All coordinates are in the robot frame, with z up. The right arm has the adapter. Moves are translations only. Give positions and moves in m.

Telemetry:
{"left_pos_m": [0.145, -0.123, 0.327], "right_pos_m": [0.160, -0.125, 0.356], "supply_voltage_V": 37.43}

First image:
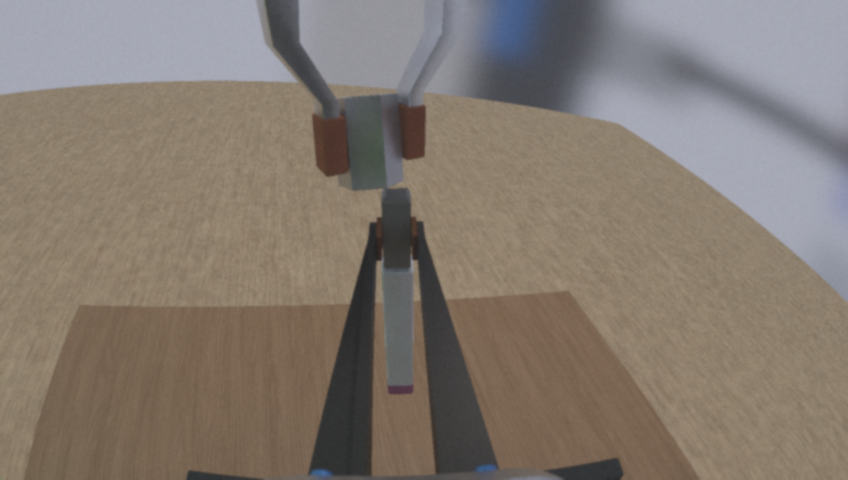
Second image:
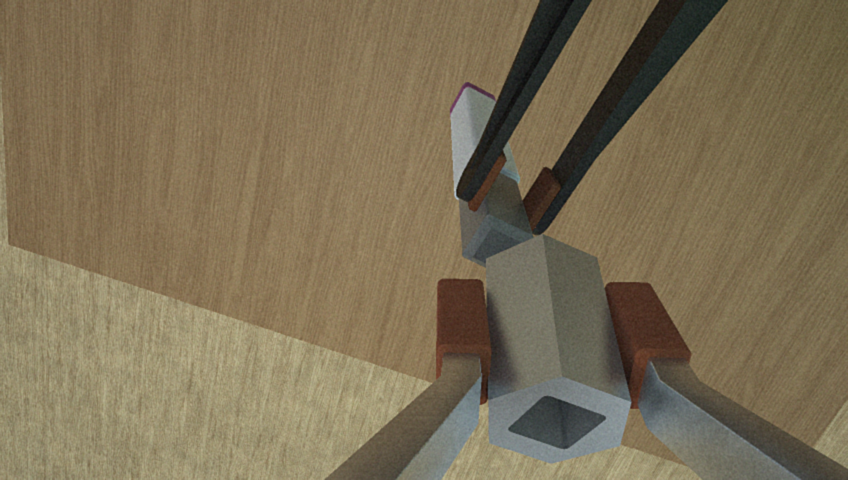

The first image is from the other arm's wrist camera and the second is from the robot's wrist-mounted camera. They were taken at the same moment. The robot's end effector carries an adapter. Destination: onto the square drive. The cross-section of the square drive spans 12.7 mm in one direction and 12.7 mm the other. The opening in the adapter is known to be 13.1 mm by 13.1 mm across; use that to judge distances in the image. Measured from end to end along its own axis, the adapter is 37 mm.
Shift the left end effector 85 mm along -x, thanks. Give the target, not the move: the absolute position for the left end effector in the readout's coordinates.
[0.060, -0.123, 0.327]
